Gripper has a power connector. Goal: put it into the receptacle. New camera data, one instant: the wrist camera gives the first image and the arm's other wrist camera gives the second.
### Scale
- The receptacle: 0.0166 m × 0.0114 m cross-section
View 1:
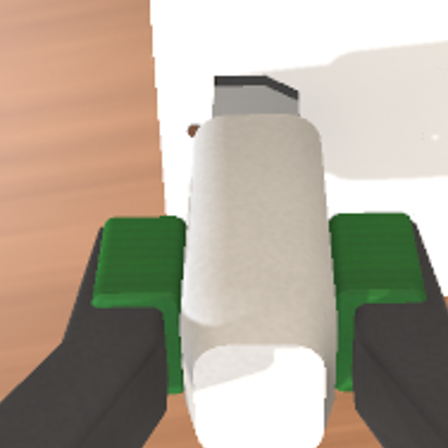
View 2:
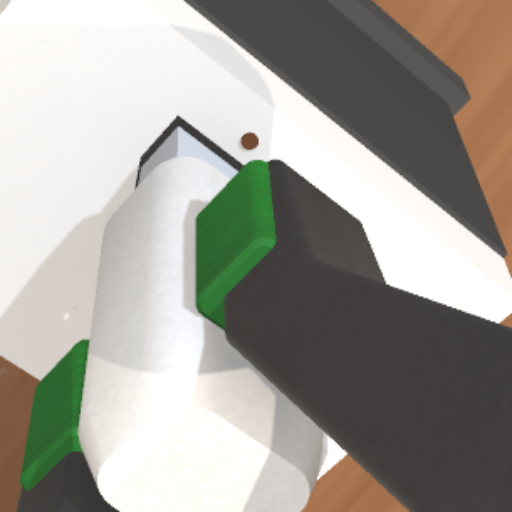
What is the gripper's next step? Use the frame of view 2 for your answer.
It's lined up and straight, so push it straight in.
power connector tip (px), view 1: (257, 137)
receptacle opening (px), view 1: (257, 129)
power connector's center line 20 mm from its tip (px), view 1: (257, 226)
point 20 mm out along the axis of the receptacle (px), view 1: (258, 214)
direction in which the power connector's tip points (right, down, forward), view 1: [0.01, -0.61, 0.79]
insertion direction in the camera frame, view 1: [0.00, -0.61, 0.79]
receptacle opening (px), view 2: (202, 191)
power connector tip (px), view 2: (202, 200)
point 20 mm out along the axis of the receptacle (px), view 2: (202, 282)
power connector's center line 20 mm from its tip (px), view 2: (203, 293)
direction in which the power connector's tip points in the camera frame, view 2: [0.00, -0.56, 0.83]
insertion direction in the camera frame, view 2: [0.00, -0.56, 0.83]
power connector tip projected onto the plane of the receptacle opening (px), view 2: (202, 191)
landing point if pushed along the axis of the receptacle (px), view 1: (256, 128)
